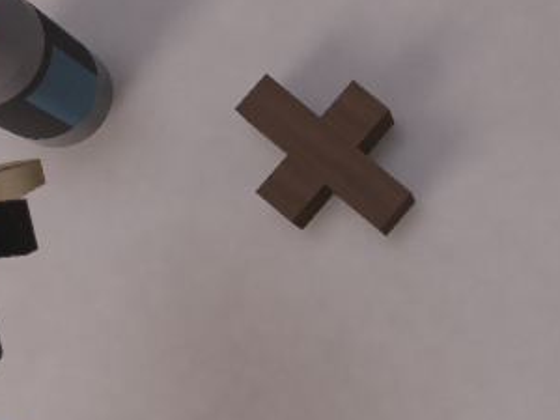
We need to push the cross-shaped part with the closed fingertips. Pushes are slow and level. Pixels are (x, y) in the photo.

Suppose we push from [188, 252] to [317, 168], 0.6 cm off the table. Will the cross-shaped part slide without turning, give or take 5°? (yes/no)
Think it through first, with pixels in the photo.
In the photo, it goes mostly right.
The center of mass is at [327, 156].
The push's line passes through the center of mass.
Pushing right, through the center of mass, slides it with almost no turn.
Answer: yes
